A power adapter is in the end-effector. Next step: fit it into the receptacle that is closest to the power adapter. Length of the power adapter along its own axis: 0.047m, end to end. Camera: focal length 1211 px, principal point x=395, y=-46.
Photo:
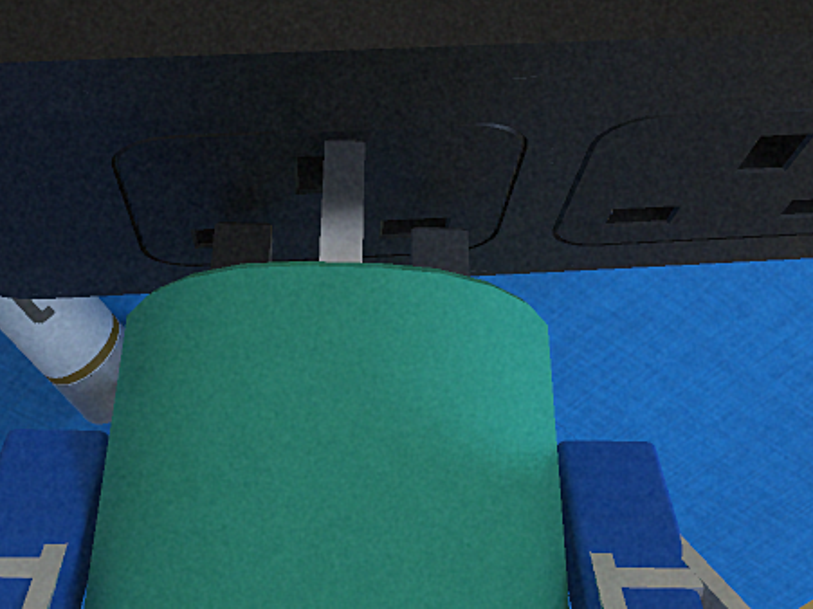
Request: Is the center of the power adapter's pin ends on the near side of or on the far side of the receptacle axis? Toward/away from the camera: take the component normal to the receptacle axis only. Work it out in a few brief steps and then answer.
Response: Tip at x=343, y=191, receptacle at x=322, y=202
Gap along the axis ≈ 1.2 mm
Pushed straight in, it lands at x=342, y=180
Its miss has a component of 20.1 px to the near side
Scale that way ≈ 3.55 px/mm
Offset = 20.1 / 3.55 = 5.7 mm
Answer: Near side
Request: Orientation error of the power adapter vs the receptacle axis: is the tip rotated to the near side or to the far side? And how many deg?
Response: Far side, 5°
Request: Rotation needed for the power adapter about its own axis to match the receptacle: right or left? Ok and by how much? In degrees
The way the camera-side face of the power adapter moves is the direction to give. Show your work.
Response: Across its tip, its midline runs from x=211, y=187 to x=474, y=195
Matched to the receptacle, that would run from x=211, y=187 to x=474, y=195
So it's rolled about 0°
Answer: 0°
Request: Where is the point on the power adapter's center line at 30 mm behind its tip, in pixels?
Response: x=332, y=485
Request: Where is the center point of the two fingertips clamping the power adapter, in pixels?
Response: x=333, y=462
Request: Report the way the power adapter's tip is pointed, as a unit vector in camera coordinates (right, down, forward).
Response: [0.00, -0.78, 0.63]
